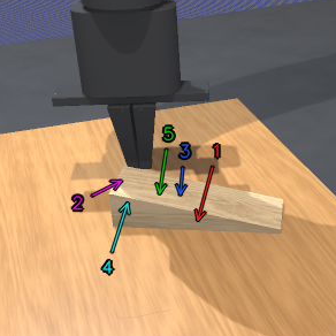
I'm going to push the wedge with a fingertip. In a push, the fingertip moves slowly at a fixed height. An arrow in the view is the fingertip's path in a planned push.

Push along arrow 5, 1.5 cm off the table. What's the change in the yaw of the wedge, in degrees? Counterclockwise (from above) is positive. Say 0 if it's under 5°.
22

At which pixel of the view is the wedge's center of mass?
[178, 203]

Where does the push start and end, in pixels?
From [166, 149] to [159, 193]
